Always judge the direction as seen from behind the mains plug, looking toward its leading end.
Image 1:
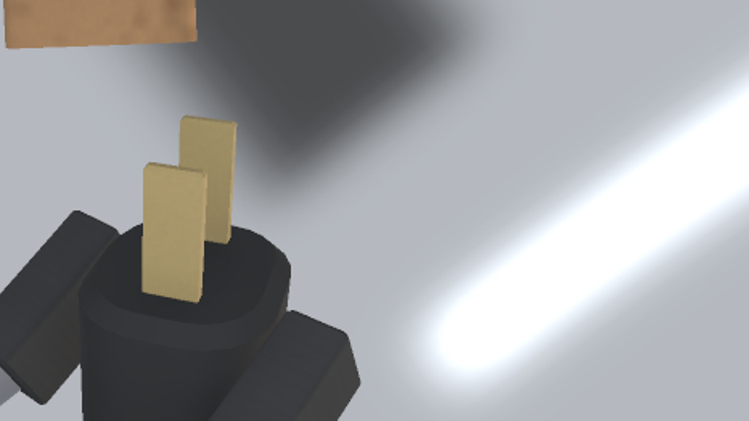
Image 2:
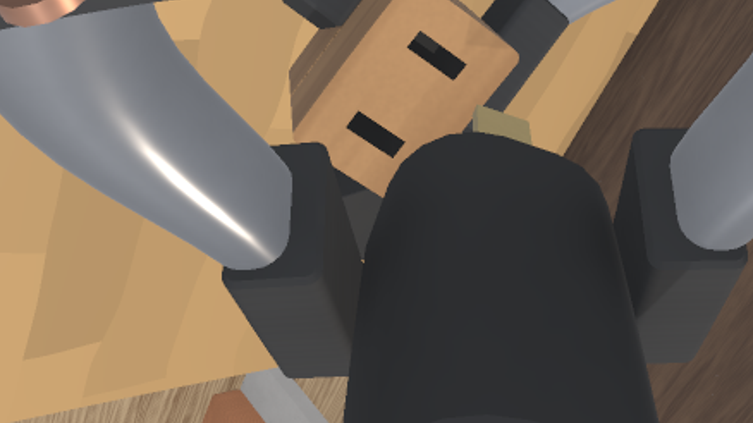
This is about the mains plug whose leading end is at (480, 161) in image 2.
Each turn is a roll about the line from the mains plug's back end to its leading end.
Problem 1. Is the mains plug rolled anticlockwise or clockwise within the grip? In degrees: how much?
23° clockwise
